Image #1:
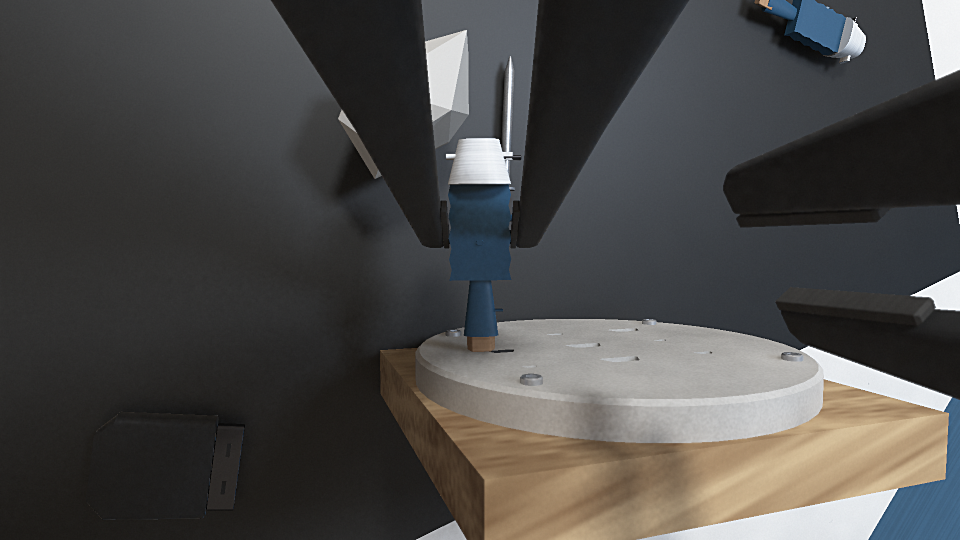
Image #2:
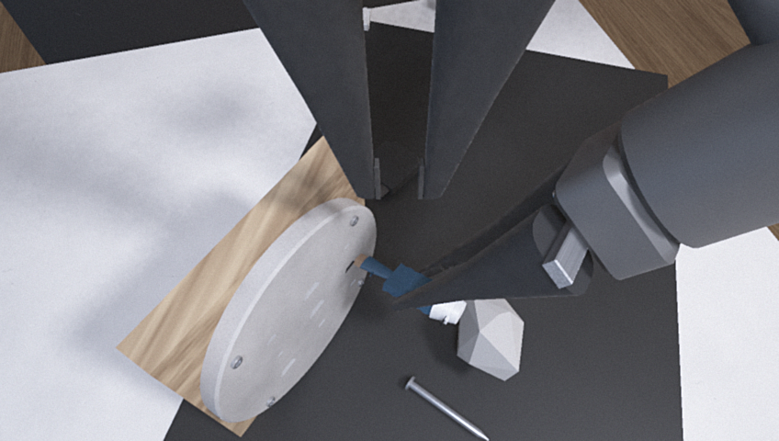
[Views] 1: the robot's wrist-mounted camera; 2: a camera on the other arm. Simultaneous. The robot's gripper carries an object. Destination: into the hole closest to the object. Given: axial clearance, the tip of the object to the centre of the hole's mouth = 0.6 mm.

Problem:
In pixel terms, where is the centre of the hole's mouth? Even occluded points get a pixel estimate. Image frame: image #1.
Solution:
(502, 351)

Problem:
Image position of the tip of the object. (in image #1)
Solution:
(481, 350)

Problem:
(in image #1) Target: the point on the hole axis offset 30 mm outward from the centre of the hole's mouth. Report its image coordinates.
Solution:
(502, 259)

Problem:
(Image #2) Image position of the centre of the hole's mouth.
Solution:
(349, 266)

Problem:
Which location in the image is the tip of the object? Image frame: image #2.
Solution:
(357, 258)

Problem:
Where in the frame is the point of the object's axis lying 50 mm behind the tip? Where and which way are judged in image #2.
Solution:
(433, 298)

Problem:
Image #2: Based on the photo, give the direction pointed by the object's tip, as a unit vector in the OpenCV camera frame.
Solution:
[-0.85, -0.42, 0.30]

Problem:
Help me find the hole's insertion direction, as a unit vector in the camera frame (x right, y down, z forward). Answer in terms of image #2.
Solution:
[-0.84, -0.46, 0.28]

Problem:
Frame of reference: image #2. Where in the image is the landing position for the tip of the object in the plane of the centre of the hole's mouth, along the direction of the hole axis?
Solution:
(357, 257)

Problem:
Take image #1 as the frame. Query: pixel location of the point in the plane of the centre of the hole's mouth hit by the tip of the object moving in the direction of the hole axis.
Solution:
(481, 352)

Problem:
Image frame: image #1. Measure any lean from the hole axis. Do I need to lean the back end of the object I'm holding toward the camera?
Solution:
No.

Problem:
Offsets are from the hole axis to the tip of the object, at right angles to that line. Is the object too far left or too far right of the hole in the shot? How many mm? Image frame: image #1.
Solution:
Left, 6.9 mm

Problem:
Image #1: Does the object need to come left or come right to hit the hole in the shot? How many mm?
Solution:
Right, 6.9 mm

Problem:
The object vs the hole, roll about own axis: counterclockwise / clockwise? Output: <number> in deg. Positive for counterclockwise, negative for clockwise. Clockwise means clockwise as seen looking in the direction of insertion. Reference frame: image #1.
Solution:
-18.6

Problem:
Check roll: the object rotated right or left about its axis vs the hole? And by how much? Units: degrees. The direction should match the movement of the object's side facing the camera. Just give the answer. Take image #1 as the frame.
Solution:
Left, 18.6 degrees
